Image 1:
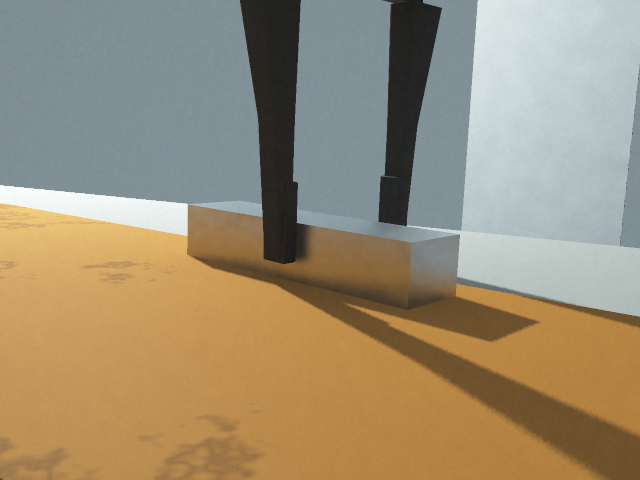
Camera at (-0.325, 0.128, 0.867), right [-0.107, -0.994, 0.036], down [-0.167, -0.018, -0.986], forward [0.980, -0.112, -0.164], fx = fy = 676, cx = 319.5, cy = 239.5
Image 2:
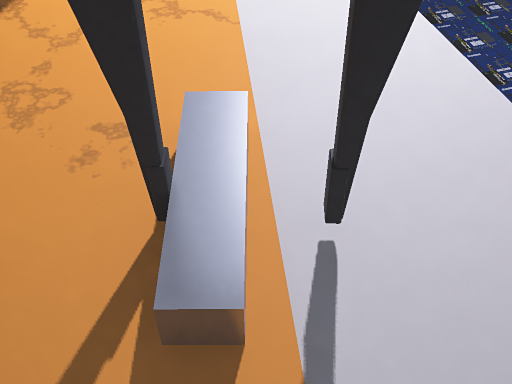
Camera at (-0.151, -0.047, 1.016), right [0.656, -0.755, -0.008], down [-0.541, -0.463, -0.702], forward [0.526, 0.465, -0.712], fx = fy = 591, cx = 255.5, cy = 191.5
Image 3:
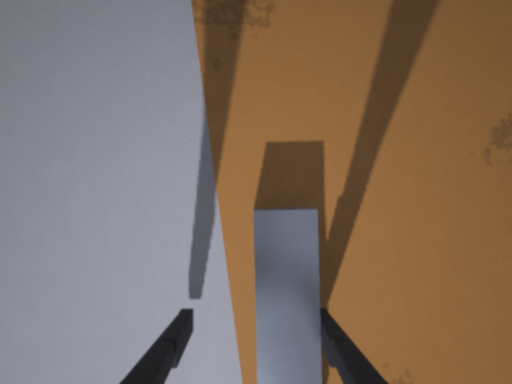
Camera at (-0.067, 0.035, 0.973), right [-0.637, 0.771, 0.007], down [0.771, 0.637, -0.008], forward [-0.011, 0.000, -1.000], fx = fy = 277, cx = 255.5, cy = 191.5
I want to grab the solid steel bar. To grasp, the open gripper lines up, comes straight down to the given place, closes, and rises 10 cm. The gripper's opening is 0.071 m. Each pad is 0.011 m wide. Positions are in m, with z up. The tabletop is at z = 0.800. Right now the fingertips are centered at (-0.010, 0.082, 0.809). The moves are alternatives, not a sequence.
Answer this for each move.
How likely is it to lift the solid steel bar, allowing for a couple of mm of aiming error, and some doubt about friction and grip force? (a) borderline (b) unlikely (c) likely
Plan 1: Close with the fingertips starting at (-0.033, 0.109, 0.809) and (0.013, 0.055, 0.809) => a
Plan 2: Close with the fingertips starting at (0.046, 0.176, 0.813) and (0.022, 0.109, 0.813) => b
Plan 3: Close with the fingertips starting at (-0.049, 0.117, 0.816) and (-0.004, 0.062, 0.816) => c
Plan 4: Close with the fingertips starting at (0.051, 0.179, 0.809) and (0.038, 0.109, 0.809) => b
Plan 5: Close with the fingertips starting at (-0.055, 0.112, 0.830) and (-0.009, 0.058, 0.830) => b
